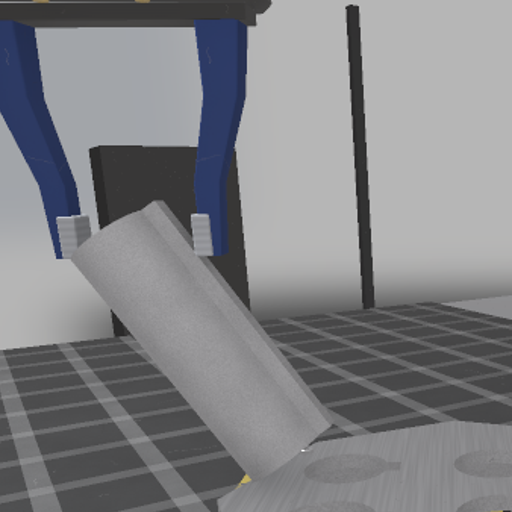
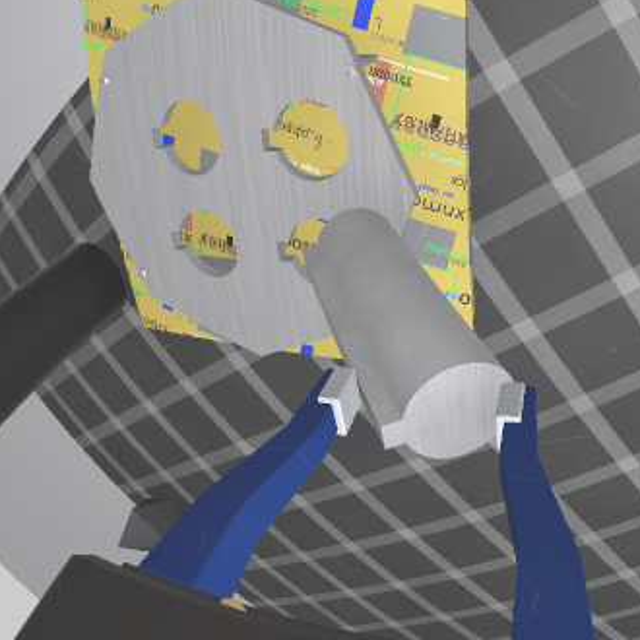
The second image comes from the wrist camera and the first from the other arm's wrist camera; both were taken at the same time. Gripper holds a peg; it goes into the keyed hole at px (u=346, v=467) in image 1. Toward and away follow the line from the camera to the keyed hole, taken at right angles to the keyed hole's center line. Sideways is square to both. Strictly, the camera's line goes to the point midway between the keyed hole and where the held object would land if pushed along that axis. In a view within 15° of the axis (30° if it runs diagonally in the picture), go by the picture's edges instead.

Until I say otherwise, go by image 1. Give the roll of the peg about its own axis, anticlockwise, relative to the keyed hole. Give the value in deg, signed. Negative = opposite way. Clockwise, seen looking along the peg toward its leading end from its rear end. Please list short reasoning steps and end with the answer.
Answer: Across its leading end, its midline runs from (249, 481) to (327, 427)
Matched to the keyed hole, that would run from (249, 481) to (327, 427)
So it's rolled about 0°
Final answer: 0

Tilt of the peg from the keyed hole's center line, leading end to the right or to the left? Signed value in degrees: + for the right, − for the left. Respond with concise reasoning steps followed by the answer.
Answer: Leading end at (288, 454)
50 mm back along its center line: (211, 358)
If it were straight, that would be at (278, 337)
The difference has a component of 70.4 px to the left
At about 2.6 px/mm, that's 70.4 / 2.6 = 27.1 mm
Its rear end leans asin(27.1 / 50) = 33° that way, so its leading end points to the right
Final answer: 33

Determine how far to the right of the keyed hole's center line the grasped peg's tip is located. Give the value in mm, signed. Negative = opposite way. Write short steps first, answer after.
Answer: Leading end at (288, 454), keyed hole at (346, 467)
Gap along the axis ≈ 11.1 mm
Pushed straight in, it lands at (290, 479)
Its miss has a component of 56.8 px to the left
Scale that way ≈ 2.4 px/mm
Offset = 56.8 / 2.4 = 23.7 mm
Final answer: -23.7

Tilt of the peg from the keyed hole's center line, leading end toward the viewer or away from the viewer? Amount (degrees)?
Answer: toward, 10°

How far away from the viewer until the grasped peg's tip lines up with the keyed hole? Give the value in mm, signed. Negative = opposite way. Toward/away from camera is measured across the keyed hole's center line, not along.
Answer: 7.2

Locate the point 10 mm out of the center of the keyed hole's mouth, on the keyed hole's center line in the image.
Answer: (344, 446)

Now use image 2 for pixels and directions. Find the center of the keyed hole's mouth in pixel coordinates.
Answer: (322, 255)

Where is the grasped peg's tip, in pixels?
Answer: (356, 246)

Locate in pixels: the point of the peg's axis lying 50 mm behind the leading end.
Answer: (391, 306)

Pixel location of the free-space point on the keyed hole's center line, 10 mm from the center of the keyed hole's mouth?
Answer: (314, 265)

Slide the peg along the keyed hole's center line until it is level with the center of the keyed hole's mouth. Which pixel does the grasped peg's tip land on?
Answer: (364, 235)

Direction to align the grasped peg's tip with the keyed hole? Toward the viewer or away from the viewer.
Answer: away

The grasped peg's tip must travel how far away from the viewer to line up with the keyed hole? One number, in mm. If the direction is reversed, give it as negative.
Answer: 23.0
